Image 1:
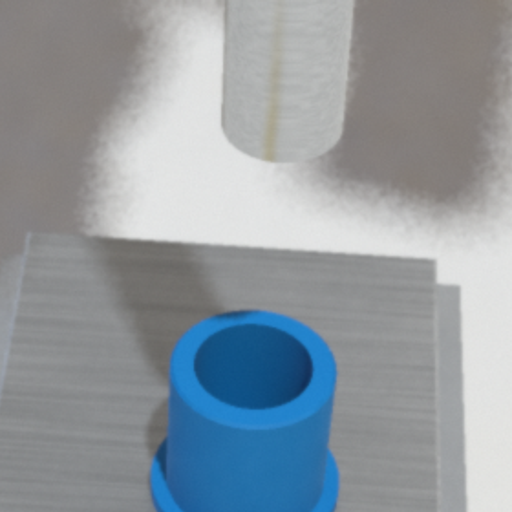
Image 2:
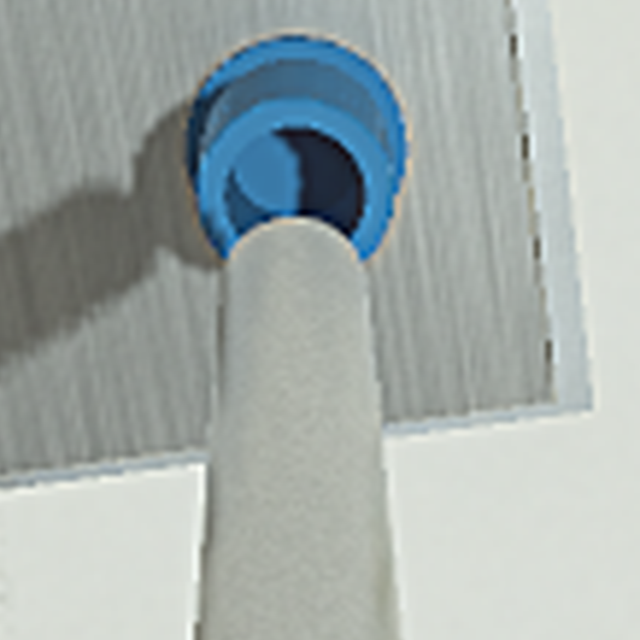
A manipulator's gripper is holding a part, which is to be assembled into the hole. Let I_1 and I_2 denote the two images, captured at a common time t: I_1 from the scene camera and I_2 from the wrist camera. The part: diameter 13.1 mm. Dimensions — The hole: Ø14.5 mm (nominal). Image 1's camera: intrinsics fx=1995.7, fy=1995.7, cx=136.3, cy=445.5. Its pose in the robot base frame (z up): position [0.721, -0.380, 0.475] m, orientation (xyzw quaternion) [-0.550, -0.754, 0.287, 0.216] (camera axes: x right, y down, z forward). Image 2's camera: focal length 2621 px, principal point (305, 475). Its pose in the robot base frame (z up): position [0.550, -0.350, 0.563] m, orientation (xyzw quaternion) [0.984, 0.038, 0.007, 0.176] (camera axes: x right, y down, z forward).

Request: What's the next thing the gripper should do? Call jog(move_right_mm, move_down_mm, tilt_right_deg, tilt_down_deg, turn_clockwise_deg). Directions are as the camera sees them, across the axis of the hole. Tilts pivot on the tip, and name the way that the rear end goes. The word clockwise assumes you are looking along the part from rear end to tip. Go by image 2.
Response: jog(0.0, 1.1, 0, -1, 0)

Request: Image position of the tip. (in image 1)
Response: (282, 123)

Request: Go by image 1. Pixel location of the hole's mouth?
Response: (253, 365)

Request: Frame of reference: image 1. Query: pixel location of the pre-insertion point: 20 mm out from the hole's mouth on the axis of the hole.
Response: (262, 243)

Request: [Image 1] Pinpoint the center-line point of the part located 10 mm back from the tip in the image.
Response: (286, 47)

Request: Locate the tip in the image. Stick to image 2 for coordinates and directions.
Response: (293, 288)

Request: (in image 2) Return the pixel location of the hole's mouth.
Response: (295, 196)

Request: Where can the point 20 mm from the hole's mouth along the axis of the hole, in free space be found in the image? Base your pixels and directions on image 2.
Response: (294, 248)

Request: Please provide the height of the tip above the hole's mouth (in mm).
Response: 37.4

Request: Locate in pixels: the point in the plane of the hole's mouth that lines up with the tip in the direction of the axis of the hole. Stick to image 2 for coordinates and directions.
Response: (295, 185)

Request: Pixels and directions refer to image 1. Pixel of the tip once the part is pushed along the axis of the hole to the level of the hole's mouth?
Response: (262, 367)

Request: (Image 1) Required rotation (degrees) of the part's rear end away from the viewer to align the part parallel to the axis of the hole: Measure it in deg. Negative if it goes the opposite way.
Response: 0

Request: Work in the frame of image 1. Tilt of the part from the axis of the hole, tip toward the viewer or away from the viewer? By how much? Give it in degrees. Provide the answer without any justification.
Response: 0°
